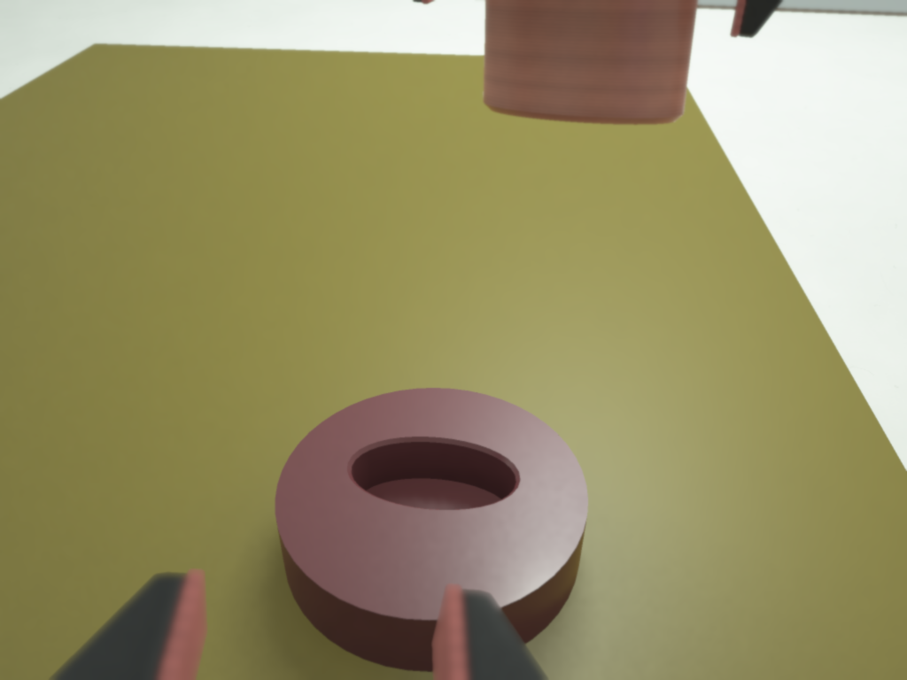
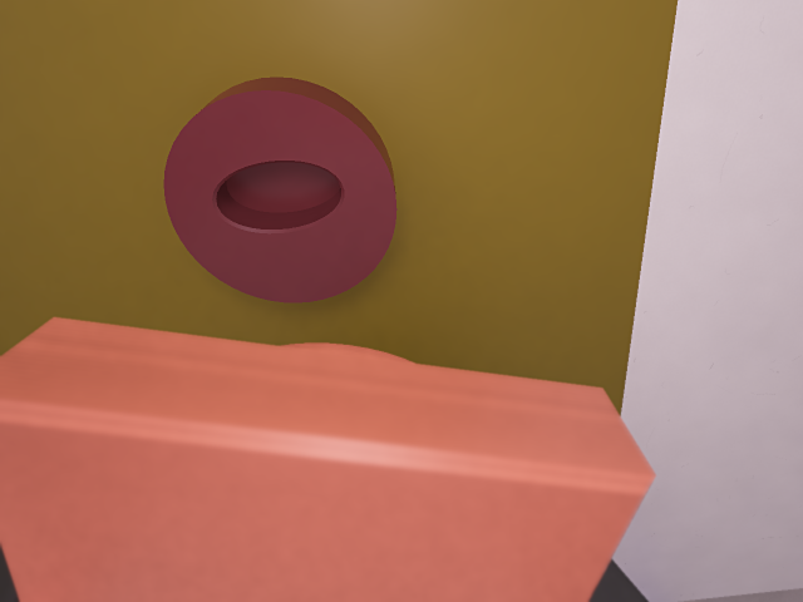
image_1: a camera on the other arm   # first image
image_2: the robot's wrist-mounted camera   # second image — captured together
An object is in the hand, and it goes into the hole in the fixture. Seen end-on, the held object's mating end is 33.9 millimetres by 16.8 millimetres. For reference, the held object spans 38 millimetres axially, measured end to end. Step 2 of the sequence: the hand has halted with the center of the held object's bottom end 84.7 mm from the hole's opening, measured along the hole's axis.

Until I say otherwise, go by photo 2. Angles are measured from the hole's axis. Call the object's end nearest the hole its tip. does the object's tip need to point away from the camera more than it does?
no

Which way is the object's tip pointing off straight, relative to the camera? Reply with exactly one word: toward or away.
away

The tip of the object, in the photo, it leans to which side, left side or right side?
right

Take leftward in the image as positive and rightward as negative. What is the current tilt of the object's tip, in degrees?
-5°

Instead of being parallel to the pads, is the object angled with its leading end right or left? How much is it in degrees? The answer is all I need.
right, 4 deg

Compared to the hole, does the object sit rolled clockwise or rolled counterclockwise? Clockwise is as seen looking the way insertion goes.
clockwise

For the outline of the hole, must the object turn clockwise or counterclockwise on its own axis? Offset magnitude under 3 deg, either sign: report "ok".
counterclockwise

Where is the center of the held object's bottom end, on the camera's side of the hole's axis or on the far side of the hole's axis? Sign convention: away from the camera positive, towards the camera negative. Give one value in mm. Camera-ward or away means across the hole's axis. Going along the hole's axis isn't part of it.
-12.2

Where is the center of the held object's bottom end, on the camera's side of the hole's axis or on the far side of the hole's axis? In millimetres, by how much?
camera's side, 12.2 mm

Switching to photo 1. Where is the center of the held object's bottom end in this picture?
(579,114)

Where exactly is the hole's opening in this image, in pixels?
(433,471)

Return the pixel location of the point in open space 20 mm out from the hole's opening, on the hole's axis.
(432,405)

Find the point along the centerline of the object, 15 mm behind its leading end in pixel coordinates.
(586,17)

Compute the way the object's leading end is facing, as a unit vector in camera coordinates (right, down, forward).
[0.00, 0.90, 0.44]

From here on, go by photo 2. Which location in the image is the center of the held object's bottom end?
(344,385)

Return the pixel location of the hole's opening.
(278,198)

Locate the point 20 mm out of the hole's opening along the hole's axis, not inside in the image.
(266,228)

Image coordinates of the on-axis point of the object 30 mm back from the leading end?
(313,563)

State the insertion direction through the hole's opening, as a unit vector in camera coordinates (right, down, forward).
[-0.05, -0.58, 0.81]

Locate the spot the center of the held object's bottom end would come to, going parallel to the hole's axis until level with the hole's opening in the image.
(357,181)

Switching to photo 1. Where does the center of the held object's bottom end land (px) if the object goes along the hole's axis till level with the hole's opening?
(540,475)

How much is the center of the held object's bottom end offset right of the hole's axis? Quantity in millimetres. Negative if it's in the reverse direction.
+24.9

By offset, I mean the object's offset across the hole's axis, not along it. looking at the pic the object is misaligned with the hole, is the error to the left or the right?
to the right
